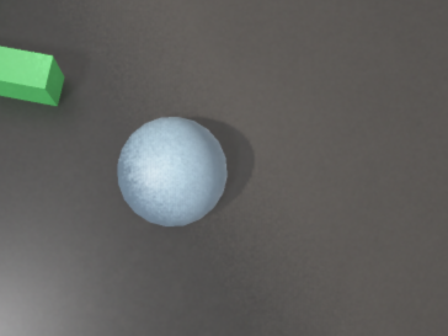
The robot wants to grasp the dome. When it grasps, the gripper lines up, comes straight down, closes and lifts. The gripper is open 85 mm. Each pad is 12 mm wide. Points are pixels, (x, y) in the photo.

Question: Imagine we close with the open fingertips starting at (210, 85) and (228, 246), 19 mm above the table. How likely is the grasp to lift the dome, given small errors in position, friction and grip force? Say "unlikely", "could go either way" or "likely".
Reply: unlikely
